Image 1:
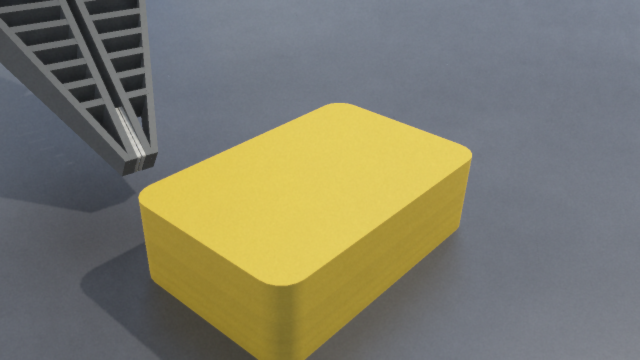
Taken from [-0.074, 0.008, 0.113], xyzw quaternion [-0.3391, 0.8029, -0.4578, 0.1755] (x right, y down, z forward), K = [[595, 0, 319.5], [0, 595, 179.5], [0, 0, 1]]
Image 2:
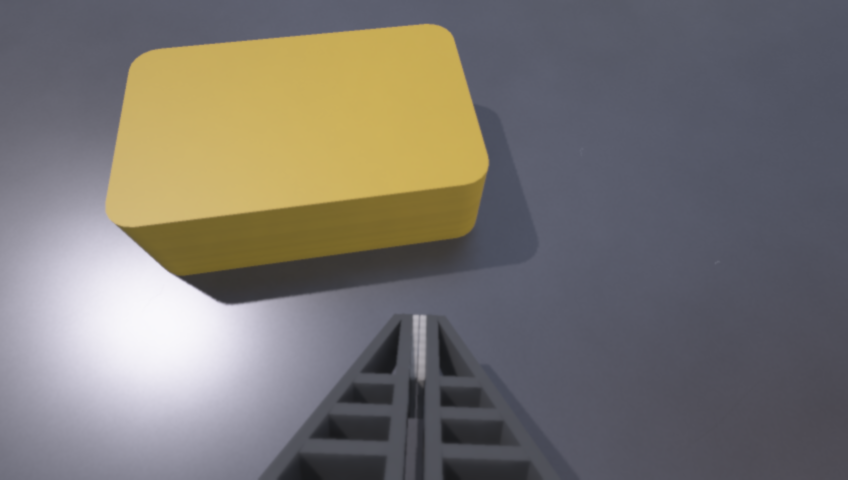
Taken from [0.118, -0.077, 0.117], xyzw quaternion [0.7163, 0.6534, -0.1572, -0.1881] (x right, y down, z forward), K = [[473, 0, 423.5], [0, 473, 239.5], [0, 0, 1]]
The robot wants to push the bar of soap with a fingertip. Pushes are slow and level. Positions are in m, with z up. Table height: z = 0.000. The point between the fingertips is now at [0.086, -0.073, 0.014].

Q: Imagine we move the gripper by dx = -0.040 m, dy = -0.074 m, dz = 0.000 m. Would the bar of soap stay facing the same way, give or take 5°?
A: No.
